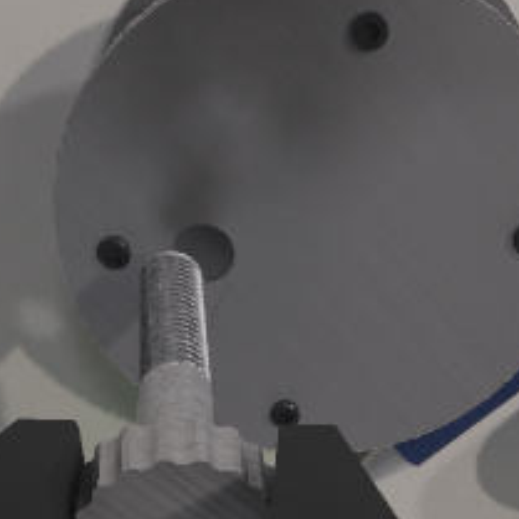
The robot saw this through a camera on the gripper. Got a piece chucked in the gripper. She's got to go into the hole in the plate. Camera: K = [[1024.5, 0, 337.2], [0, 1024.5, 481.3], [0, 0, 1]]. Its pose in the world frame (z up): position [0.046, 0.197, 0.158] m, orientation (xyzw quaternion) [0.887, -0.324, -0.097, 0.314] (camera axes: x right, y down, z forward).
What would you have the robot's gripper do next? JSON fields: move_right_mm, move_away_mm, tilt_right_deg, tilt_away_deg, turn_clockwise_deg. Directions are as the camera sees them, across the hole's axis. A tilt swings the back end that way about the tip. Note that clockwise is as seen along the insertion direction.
{"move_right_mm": 3.4, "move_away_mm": 0.0, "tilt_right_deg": -6, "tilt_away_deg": -1, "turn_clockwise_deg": 0}
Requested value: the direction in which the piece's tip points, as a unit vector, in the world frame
[-0.05, 0.10, -0.99]
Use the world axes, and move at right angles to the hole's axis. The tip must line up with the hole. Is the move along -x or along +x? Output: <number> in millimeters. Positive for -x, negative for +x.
-2.0
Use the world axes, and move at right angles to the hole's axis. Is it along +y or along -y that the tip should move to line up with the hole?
-y
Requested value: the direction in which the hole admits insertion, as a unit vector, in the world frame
[0.00, 0.00, -1.00]
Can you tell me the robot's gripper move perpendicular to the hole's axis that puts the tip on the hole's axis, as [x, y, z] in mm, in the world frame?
[2.0, -2.8, 0.0]
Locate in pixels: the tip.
[171, 277]
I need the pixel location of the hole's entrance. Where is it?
[203, 253]
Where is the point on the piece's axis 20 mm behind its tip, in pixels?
[174, 367]
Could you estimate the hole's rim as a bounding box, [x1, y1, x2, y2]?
[172, 224, 234, 281]
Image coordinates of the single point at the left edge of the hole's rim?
[172, 246]
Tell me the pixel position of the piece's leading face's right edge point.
[202, 282]
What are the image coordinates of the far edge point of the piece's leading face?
[167, 303]
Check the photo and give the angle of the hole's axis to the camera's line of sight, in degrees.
26.3
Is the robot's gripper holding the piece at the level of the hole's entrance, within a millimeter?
No
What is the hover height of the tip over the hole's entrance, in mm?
8.6
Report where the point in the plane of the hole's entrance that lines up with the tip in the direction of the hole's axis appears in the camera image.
[178, 247]
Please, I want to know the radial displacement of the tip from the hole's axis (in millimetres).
3.4
